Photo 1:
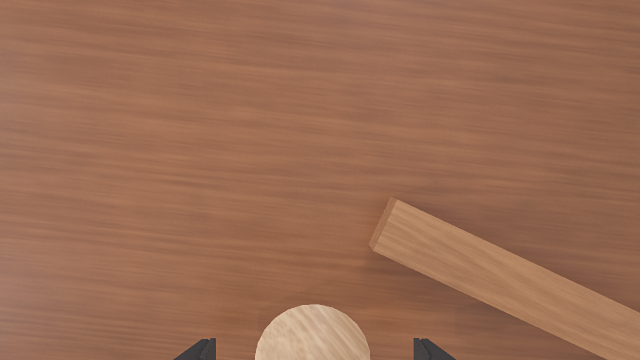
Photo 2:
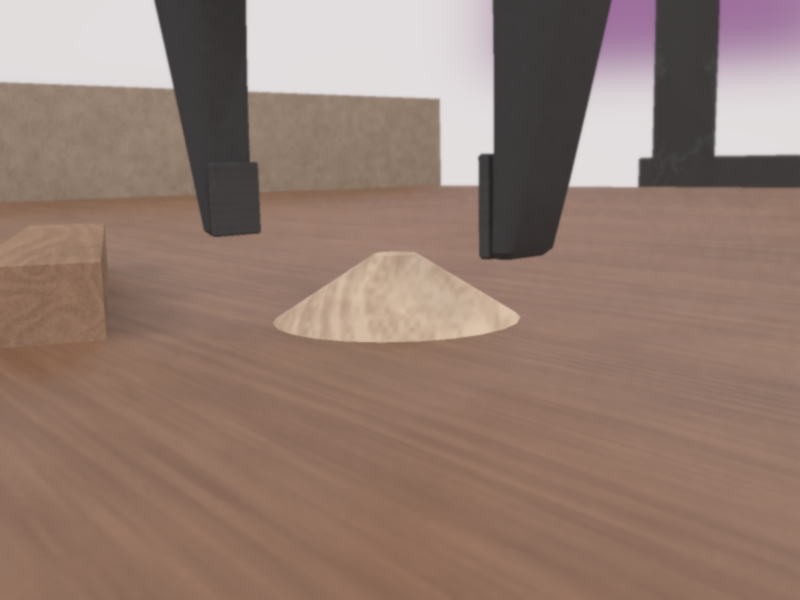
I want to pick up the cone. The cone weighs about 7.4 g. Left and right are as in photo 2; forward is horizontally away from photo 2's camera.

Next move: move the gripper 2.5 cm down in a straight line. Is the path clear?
No.
